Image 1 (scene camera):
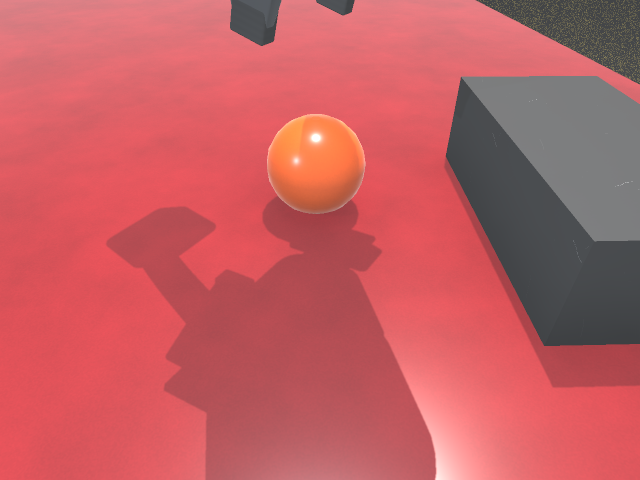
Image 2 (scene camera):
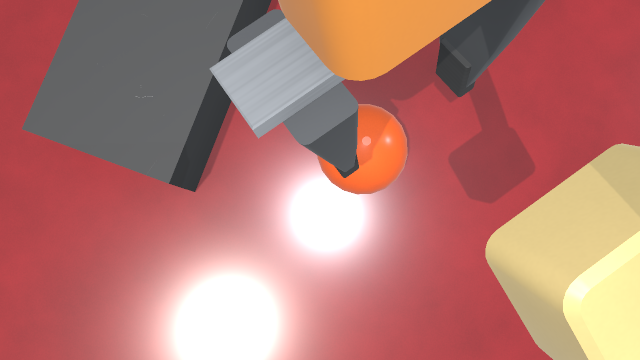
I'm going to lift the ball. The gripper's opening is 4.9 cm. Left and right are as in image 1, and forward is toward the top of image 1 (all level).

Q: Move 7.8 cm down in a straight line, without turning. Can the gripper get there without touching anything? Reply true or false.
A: false
